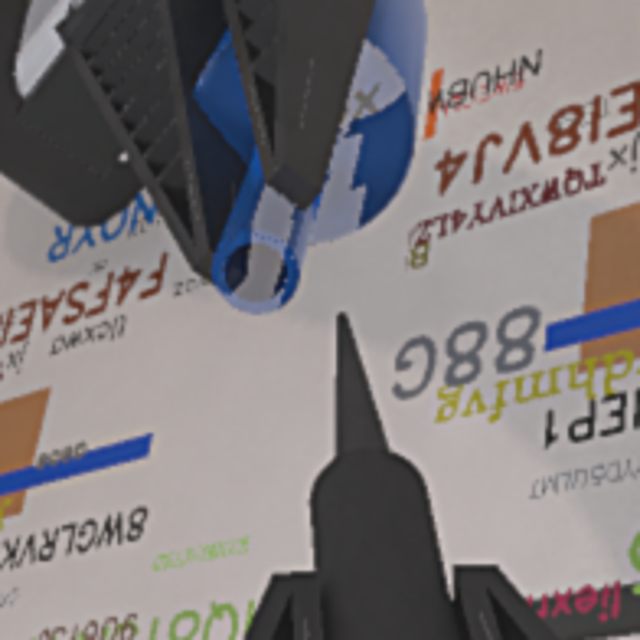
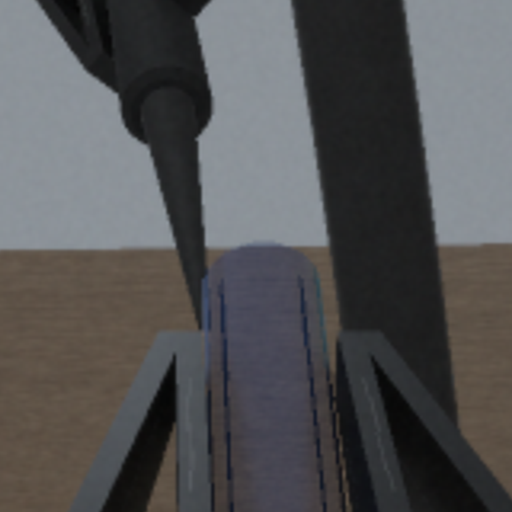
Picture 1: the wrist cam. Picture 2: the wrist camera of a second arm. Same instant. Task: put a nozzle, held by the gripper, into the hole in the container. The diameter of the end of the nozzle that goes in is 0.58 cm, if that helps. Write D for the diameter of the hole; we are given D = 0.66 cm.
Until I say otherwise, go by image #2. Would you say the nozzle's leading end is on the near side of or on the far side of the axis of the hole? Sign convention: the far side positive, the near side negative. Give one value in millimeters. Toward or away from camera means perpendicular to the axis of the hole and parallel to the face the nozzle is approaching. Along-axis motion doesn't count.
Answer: 8.6

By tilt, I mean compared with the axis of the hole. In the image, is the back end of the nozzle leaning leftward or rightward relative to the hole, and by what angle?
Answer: Leftward, 5°

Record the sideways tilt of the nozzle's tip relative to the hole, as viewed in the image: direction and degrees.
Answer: Right, 5°

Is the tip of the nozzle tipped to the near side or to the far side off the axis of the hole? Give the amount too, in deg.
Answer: near side, 5 degrees
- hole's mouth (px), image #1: (255, 272)
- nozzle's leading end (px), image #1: (342, 317)
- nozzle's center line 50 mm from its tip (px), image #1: (378, 563)
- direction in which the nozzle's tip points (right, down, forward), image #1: [-0.03, -0.42, 0.91]
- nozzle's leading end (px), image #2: (204, 326)
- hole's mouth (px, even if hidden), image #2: (261, 287)
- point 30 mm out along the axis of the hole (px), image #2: (246, 84)
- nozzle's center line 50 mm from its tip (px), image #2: (159, 65)
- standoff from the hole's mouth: 5.6 mm
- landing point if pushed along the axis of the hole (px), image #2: (206, 371)
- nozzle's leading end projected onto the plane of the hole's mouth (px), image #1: (346, 297)

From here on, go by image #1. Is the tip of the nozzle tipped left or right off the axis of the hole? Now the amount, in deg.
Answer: left, 7 degrees
